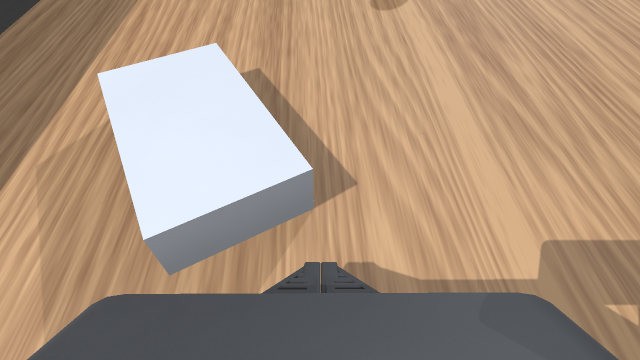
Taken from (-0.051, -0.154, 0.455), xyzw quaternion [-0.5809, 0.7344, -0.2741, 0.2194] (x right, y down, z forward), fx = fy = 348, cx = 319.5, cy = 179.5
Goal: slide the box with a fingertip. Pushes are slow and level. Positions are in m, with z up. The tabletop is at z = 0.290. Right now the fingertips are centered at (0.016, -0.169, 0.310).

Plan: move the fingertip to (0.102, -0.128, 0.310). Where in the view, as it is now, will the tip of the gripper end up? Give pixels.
(218, 158)

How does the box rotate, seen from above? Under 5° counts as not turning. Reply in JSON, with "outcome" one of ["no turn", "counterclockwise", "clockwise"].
{"outcome": "no turn"}

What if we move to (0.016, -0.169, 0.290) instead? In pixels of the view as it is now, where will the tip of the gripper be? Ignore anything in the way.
(321, 296)

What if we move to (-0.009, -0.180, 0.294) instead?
(357, 339)

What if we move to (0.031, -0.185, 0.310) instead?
(346, 241)
